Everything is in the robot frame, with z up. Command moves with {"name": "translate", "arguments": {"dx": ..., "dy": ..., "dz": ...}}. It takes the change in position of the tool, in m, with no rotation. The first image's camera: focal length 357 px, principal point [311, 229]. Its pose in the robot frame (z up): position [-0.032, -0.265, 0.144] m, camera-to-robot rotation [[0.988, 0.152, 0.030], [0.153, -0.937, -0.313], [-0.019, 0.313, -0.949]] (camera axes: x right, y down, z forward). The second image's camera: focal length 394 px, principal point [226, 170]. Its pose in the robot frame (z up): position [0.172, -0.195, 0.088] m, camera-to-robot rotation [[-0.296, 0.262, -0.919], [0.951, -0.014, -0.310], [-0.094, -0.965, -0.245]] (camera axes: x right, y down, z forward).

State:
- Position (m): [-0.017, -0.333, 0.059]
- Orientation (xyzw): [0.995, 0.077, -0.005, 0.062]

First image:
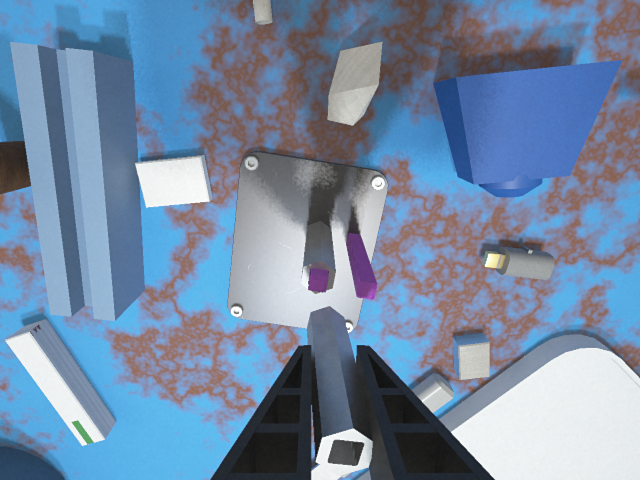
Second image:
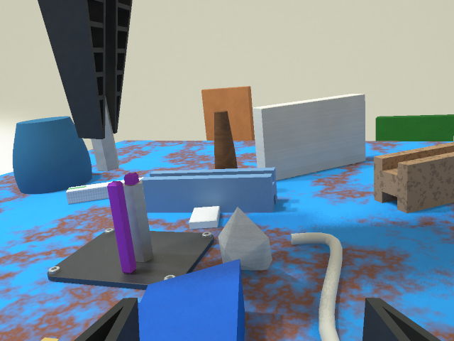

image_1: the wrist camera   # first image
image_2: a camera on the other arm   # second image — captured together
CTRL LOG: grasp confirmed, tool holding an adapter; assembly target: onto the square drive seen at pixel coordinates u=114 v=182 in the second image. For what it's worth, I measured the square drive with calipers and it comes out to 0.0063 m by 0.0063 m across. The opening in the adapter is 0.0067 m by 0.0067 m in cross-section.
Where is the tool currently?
[-0.017, -0.333, 0.059]
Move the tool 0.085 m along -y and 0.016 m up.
{"name": "translate", "arguments": {"dx": 0.000, "dy": -0.085, "dz": 0.016}}
